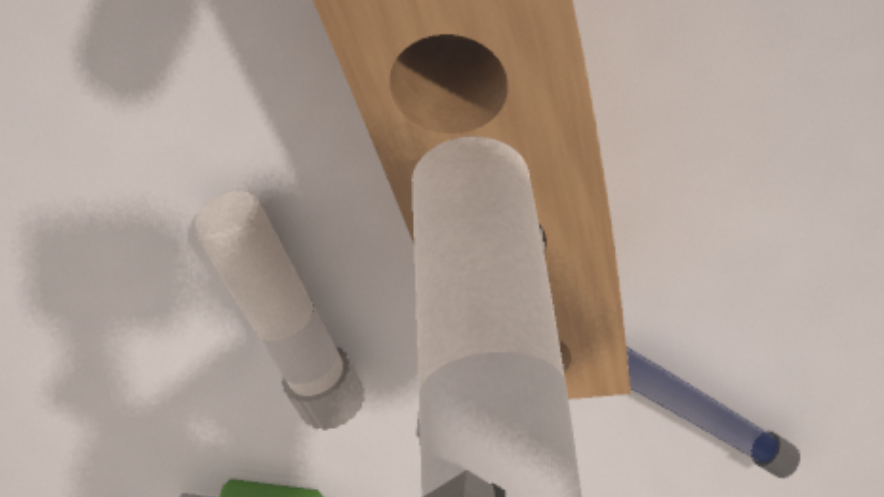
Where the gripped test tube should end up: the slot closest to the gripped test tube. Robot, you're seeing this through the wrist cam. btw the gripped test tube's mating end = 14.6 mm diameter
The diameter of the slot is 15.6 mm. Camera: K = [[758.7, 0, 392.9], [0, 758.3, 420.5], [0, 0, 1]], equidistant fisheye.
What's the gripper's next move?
Tilt the gripped test tube's tail end 7° left and 4° to the near side, pivoting on its leading end. Shift the gripped test tube 3.8 mm left and 5.9 mm to the near side. Then guide it straight in.
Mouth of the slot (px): [448, 85]
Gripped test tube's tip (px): [470, 176]
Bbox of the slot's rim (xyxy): [389, 34, 507, 133]
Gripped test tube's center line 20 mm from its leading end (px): [483, 299]
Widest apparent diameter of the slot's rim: 119 px
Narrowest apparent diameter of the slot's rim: 98 px
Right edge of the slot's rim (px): [507, 92]
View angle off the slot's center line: 31°
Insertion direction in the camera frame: [0.11, -0.82, 0.56]
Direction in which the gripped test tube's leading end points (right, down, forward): [-0.01, -0.87, 0.50]
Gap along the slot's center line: 12.0 mm
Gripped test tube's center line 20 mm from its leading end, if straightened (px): [461, 289]
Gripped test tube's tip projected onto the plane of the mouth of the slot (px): [473, 124]
